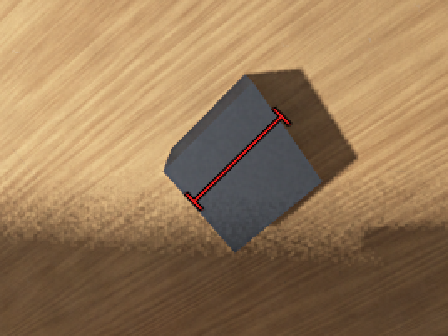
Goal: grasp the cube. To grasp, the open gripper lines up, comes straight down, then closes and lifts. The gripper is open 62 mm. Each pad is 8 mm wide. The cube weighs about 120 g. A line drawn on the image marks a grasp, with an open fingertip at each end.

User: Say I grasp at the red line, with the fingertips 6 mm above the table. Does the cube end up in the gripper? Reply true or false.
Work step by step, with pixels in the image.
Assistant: Open fingertips: (193, 201) and (281, 116)
Way in: clear.
The fingers overlap it by 46 mm from their tips.
Width at the pads: 51 mm
Once gripped, the pads press on it head-on.
Weight: about 120 g
Center of mass: (239, 163), 1 mm horizontally from the middle of where it's gripped
The pads can hold that.
Answer: true
